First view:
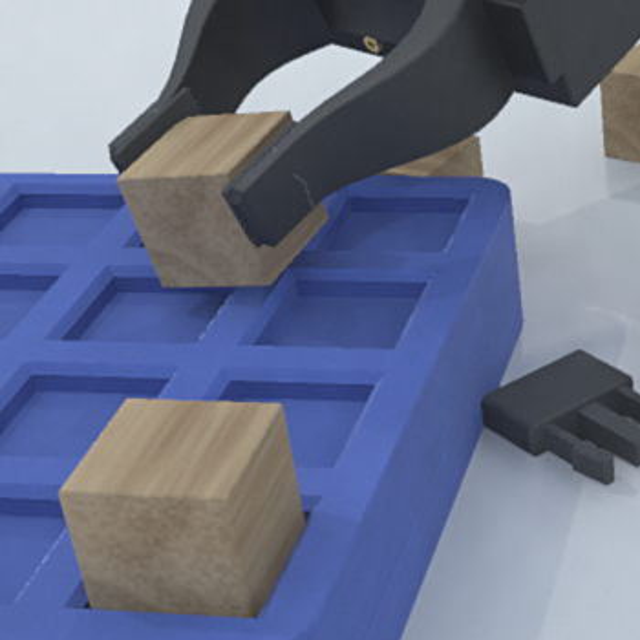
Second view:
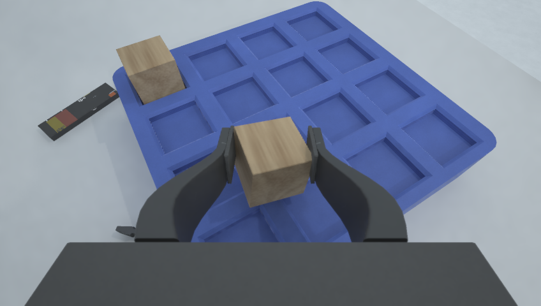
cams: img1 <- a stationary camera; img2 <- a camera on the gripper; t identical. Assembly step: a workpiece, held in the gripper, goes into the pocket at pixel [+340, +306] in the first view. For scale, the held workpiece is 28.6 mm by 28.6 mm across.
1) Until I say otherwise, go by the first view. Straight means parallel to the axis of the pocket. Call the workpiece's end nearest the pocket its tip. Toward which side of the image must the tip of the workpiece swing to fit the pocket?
Left
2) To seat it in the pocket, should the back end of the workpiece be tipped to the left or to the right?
right
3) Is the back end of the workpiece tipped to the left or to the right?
left
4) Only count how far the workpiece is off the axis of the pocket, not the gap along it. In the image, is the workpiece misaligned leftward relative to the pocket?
Yes
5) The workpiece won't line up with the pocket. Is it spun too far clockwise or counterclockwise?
It's spun 11° too far clockwise.
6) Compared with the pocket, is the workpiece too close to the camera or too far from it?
Too far
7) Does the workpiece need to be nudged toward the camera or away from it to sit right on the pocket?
Toward it
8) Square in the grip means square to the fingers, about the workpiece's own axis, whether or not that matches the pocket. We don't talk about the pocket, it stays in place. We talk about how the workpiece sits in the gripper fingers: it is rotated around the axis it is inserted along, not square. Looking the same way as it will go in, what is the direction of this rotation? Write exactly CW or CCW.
CCW
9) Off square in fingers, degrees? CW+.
-20°
